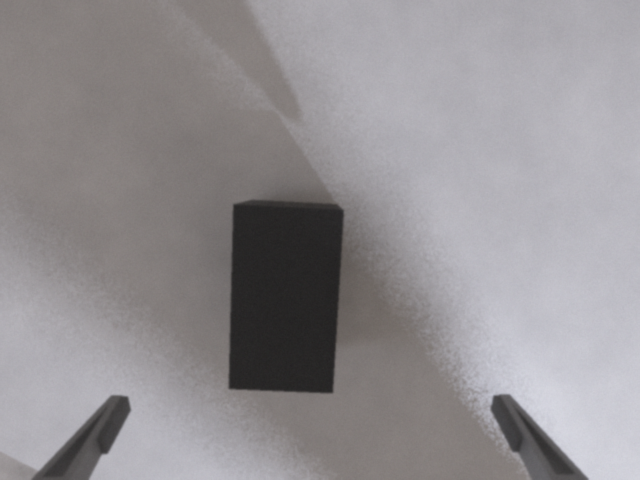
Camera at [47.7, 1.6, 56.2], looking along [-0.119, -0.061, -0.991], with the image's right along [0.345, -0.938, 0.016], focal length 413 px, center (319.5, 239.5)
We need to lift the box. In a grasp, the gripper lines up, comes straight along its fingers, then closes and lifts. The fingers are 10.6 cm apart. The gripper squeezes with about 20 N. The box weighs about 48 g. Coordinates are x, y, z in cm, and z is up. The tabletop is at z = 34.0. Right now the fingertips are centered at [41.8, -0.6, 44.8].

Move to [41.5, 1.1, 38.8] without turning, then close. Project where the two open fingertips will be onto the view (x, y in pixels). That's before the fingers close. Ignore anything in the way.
[150, 324] and [394, 324]

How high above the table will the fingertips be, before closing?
4.8 cm

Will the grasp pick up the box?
Yes
